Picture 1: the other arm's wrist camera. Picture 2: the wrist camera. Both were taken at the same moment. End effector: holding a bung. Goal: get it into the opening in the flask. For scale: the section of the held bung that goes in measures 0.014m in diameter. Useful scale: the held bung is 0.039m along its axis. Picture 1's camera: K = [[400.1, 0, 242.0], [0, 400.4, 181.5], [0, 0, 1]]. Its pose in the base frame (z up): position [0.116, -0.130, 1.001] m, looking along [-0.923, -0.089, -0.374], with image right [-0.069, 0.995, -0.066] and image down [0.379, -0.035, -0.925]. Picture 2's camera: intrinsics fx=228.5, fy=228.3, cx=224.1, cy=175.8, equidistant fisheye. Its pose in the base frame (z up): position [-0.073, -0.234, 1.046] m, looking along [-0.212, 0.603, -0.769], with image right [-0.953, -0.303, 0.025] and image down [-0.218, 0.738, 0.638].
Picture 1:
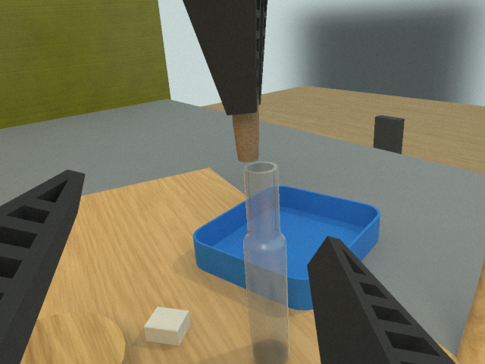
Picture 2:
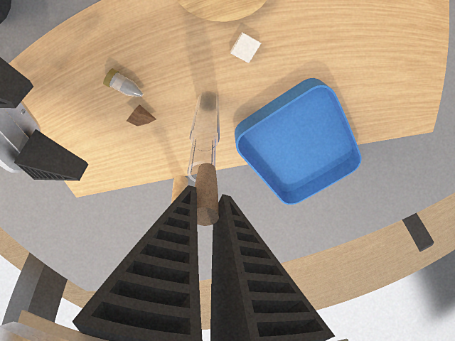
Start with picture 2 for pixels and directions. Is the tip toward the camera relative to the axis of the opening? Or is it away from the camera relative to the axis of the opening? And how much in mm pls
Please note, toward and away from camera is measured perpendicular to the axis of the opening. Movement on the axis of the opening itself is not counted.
6.0 mm toward
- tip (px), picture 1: (248, 158)
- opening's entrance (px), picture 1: (260, 167)
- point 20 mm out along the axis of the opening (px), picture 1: (258, 131)
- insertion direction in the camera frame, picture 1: [0.07, 0.92, 0.37]
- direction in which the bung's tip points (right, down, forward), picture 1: [0.07, 0.92, 0.37]
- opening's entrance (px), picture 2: (201, 172)
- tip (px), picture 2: (207, 170)
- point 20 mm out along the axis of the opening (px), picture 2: (199, 193)
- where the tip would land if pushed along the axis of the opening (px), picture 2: (207, 166)
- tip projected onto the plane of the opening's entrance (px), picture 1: (248, 166)

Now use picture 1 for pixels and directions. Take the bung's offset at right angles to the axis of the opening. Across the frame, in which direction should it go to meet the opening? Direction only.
right

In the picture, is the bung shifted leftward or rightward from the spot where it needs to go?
It's shifted leftward.
